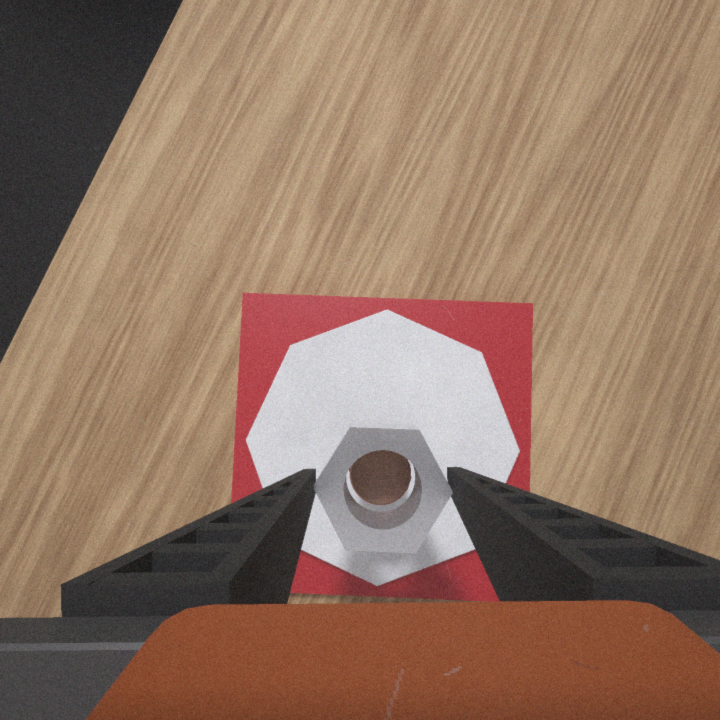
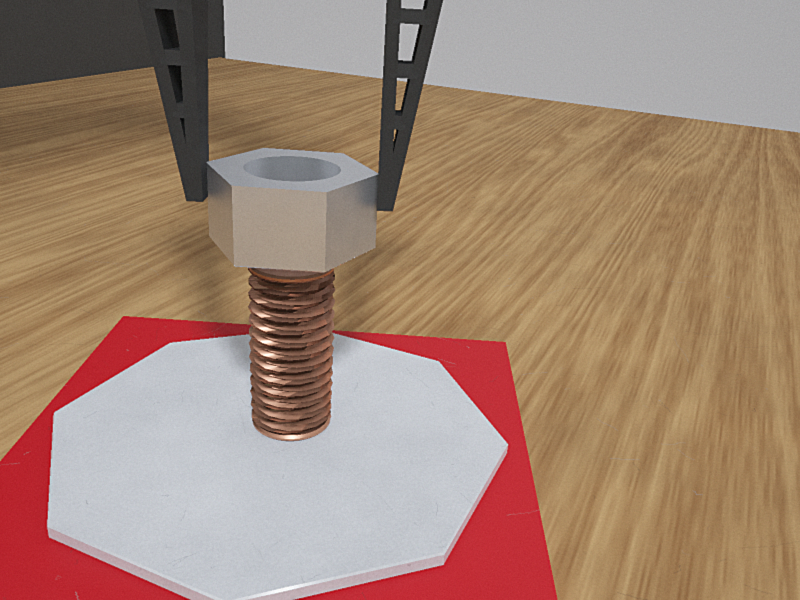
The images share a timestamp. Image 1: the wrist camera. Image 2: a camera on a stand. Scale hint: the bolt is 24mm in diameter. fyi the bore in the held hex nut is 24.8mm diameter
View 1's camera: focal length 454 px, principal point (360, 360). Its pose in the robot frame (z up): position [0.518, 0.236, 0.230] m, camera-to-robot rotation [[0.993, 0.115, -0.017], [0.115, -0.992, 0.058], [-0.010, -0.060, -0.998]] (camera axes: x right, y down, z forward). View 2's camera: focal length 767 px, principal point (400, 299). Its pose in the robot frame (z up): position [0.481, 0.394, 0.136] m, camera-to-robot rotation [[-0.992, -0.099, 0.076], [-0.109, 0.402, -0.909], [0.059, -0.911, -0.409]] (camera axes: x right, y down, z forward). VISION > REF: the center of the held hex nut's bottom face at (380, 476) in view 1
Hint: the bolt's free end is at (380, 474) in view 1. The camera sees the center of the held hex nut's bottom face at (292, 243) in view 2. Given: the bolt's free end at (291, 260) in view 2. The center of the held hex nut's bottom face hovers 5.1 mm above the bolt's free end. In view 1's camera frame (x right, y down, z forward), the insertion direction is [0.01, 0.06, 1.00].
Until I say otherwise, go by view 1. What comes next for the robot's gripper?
It's lined up and straight, so guide it straight on.
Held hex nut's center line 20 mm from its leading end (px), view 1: (382, 489)
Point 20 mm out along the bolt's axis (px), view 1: (382, 485)
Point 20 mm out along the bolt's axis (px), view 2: (292, 188)
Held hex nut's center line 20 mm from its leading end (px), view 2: (292, 169)
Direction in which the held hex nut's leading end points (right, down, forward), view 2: [-0.06, 0.91, 0.41]
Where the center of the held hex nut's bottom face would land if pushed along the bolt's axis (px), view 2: (292, 260)
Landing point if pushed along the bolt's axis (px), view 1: (380, 474)
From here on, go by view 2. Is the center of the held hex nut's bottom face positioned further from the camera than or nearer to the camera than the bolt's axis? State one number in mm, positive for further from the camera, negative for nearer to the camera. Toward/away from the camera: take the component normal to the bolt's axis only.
0.0
